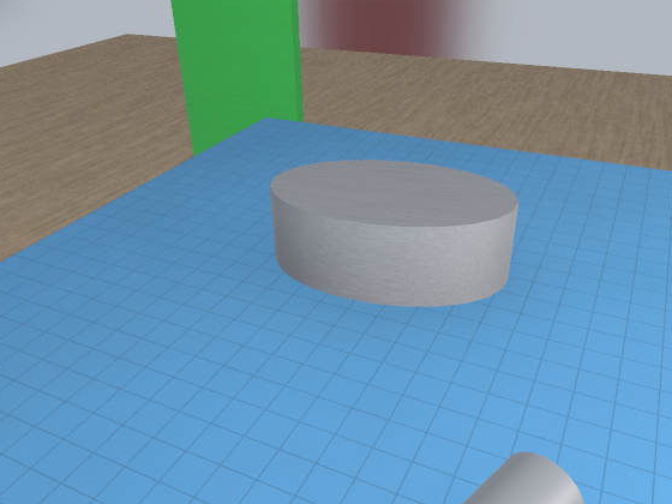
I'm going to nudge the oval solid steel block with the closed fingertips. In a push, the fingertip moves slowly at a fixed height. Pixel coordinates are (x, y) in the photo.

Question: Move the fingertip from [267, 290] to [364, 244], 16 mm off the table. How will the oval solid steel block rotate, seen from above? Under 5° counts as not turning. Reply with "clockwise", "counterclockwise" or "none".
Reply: none
